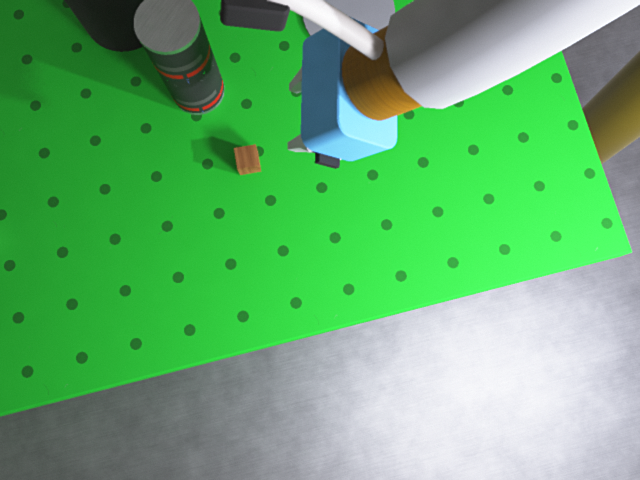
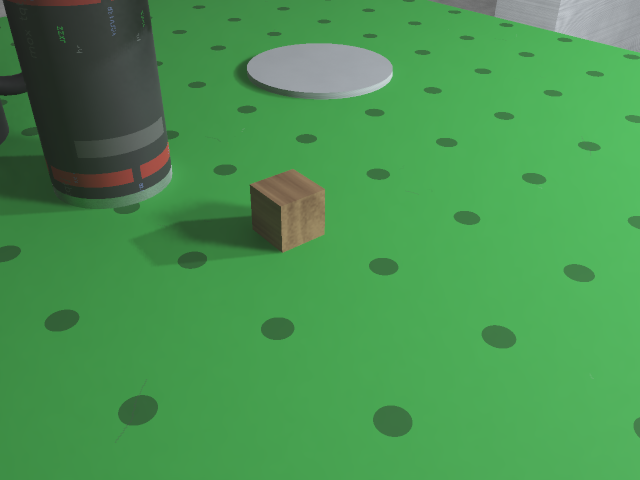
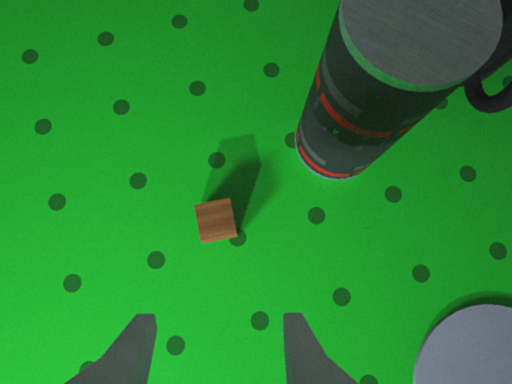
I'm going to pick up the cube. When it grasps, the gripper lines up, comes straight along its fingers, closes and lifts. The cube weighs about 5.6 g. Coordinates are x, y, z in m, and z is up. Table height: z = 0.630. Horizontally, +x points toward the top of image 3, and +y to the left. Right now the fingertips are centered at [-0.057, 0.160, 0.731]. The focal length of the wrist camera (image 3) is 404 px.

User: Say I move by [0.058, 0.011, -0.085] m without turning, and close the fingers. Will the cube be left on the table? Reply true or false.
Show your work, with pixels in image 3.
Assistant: Open fingertips: [174, 201] and [250, 201]
Their height above the table: 0.016 m
Way in: clear.
The fingers overlap it by 0.010 m from their tips.
Width at the pads: 0.023 m
Once gripped, the pads press on it about 5° from head-on.
Weight: about 5.6 g
Center of mass: [216, 221]
The pads can hold that.
Answer: false
